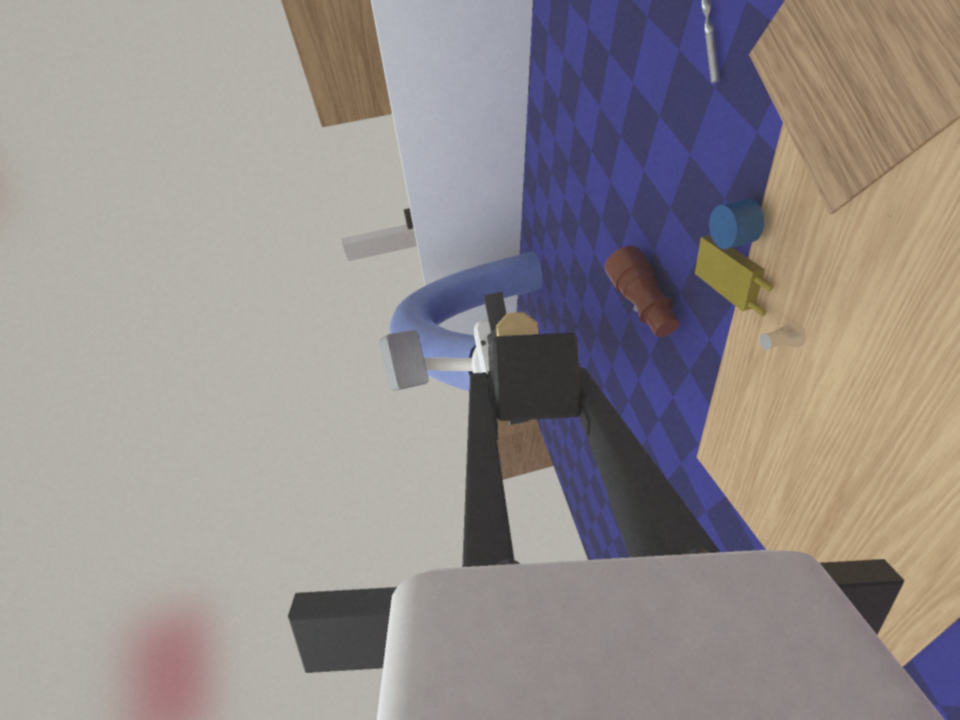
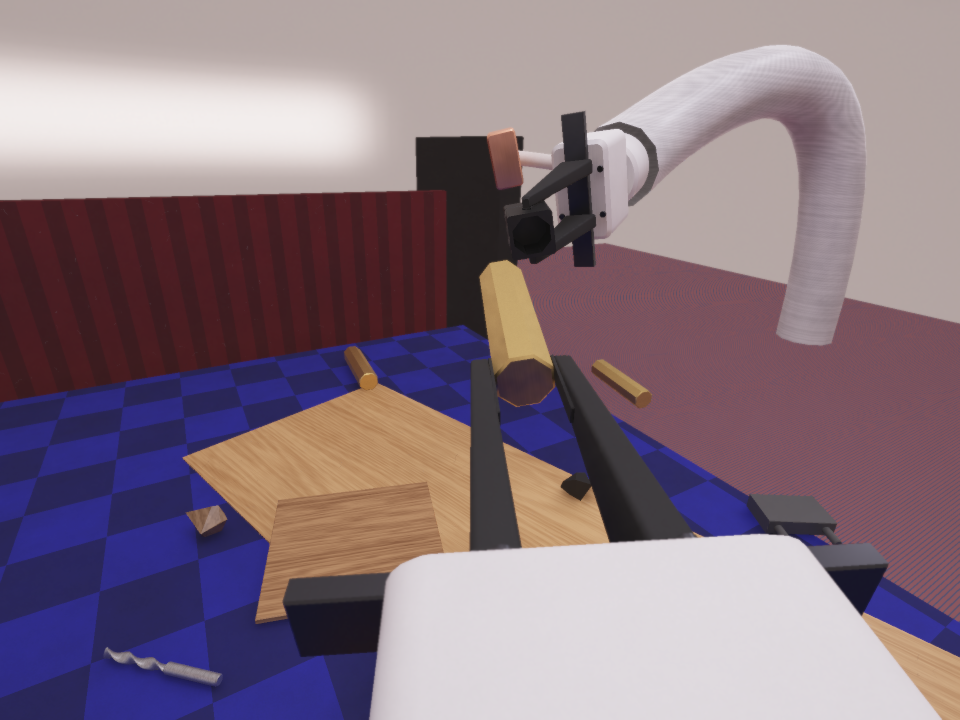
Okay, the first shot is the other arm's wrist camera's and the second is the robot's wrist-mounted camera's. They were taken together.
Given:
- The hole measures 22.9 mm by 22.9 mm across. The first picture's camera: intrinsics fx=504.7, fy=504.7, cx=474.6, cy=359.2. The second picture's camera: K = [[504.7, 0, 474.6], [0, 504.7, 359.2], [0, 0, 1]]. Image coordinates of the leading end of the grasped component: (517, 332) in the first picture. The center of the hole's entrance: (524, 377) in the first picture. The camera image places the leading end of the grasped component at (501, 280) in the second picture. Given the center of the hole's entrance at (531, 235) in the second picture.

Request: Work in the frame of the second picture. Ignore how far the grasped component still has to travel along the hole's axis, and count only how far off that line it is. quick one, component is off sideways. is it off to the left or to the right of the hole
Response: to the left
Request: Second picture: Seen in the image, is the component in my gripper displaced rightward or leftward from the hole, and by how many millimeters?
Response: Leftward, 23.6 mm
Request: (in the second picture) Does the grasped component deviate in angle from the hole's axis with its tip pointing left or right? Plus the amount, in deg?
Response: left, 1°
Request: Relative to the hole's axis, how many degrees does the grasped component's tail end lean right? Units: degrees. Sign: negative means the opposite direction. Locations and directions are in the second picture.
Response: 1
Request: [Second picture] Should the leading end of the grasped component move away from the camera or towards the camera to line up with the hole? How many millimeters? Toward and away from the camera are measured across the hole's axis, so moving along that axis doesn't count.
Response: towards, 1.0 mm
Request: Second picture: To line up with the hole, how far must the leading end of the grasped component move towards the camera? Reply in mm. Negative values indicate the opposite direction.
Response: 1.0
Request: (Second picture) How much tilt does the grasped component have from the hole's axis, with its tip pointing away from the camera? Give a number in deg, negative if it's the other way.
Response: -5
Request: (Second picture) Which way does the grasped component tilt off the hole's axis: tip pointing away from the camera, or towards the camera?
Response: towards
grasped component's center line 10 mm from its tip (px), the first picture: (516, 334)
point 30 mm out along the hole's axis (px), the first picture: (516, 377)
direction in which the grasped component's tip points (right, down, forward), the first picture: [-0.06, -0.06, -1.00]
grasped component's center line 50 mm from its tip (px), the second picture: (511, 325)
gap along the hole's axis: 60.1 mm
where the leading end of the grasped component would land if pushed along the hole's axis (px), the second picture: (495, 249)
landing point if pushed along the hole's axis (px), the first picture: (532, 318)
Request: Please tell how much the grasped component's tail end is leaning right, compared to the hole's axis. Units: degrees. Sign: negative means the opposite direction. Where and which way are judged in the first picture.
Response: 4
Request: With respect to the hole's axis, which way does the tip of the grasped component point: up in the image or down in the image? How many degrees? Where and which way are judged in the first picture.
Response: up, 1°
